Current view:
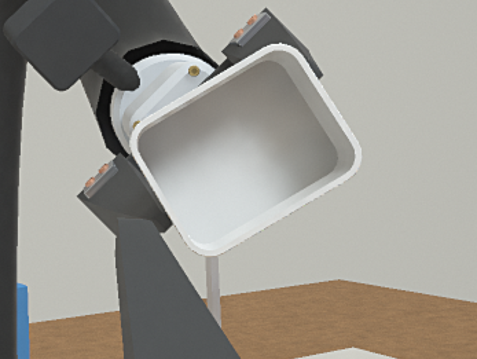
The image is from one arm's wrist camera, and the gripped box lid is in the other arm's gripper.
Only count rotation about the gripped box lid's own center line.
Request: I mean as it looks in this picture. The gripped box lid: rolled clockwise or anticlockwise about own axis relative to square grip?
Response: clockwise
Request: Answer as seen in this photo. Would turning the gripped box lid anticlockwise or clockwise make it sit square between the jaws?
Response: anticlockwise
